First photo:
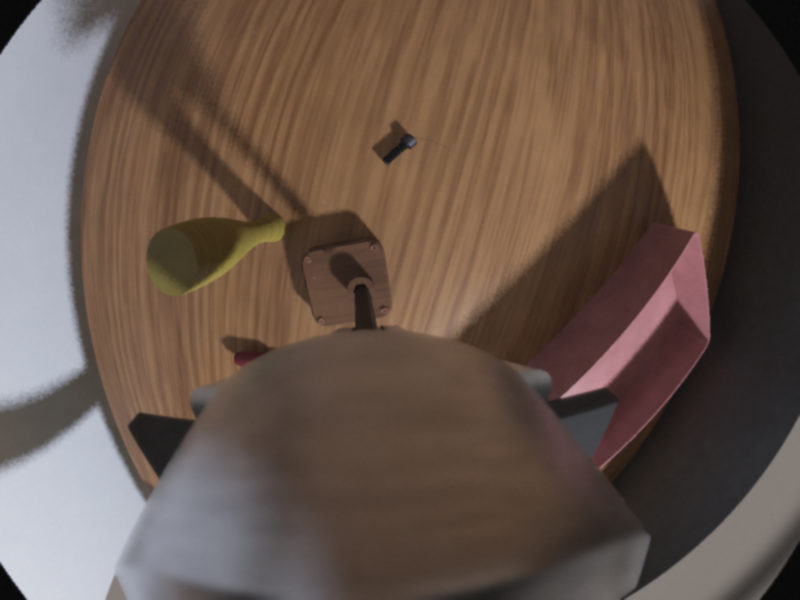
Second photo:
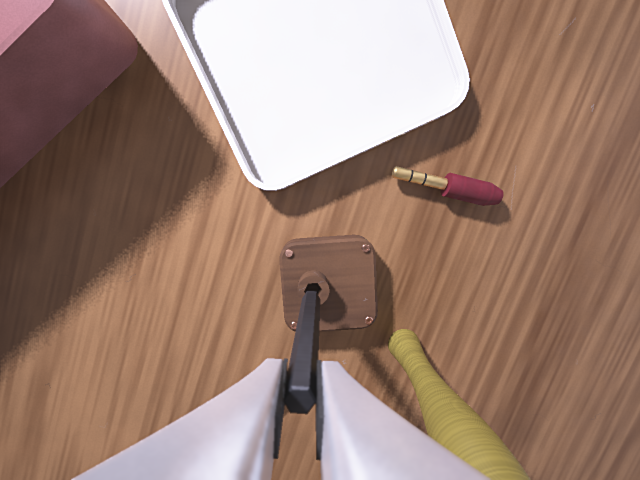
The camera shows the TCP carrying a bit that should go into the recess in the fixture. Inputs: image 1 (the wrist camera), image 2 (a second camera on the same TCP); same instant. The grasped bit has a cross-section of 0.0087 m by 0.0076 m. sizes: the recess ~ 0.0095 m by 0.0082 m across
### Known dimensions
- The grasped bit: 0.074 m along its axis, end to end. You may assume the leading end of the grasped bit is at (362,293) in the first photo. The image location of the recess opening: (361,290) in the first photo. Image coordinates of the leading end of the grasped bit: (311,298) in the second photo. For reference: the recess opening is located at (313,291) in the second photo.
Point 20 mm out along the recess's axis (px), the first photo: (360,302)
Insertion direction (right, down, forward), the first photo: [-0.10, -0.35, 0.93]
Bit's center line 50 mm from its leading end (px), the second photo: (305,351)
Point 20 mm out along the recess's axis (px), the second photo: (313,304)
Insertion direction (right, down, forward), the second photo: [-0.02, -0.15, 0.99]
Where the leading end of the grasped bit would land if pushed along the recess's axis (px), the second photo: (311,292)
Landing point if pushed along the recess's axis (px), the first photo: (362,289)
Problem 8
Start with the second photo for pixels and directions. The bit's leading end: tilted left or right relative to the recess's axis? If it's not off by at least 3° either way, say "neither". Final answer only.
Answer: neither
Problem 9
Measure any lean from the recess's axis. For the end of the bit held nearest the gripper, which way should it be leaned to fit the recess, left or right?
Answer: right
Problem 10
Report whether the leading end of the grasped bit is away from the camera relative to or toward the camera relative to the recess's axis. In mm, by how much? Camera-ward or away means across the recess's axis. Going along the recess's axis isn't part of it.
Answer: Away, 1 mm
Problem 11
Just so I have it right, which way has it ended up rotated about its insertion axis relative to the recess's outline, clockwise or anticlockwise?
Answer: Clockwise
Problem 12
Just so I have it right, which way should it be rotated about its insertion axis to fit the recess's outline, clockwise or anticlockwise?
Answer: Anticlockwise
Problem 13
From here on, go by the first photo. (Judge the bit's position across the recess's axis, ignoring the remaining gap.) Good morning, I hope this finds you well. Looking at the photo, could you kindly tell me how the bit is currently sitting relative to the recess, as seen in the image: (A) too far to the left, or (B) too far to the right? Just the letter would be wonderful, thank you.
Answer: B
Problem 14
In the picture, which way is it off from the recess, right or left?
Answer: right
